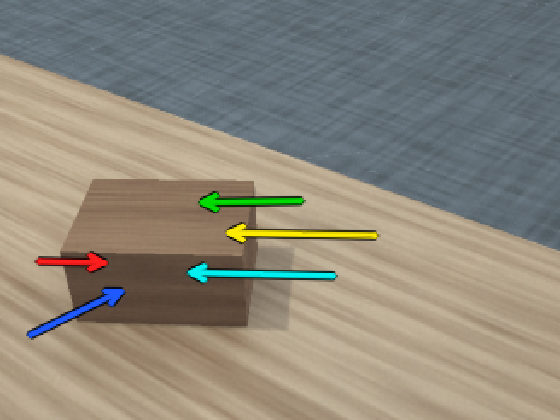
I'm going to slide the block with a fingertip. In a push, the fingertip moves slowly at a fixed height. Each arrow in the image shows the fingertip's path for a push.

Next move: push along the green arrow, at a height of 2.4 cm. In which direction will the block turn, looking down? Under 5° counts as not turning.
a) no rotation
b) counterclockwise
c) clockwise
b
